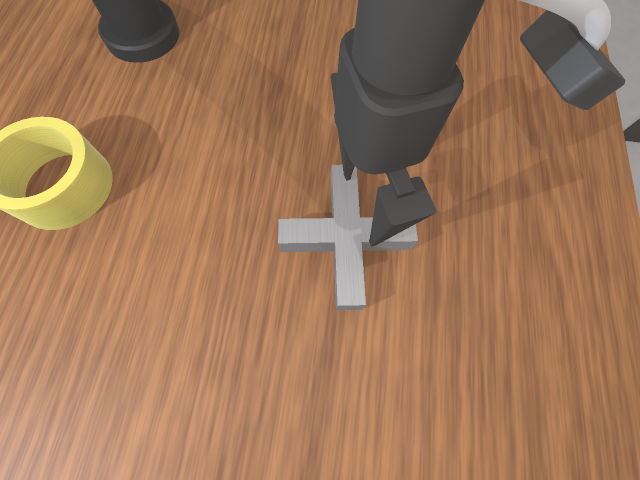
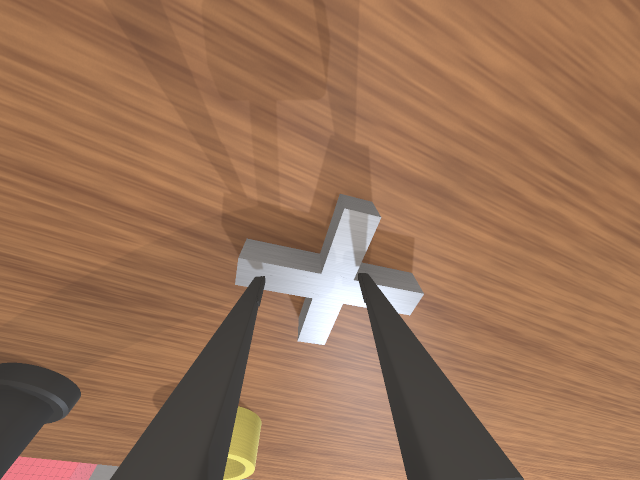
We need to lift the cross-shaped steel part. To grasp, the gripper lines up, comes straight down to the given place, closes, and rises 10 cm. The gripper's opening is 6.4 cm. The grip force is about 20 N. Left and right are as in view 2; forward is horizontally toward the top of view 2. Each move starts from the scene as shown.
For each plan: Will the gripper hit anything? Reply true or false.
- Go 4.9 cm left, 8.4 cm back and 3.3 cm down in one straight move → true
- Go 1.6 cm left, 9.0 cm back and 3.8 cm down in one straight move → true
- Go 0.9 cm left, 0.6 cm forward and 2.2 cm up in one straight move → false
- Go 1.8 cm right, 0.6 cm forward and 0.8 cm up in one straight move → false
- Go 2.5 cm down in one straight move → true
